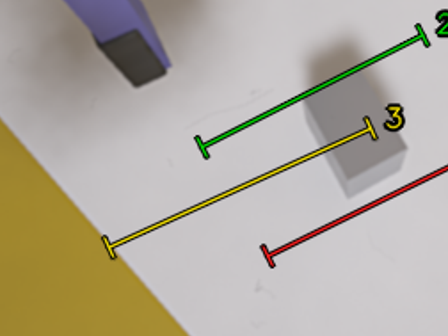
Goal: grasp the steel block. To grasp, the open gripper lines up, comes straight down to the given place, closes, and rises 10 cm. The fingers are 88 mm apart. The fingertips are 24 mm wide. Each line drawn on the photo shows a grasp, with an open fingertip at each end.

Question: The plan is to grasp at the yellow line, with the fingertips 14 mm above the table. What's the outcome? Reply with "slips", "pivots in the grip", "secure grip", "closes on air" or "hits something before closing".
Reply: hits something before closing
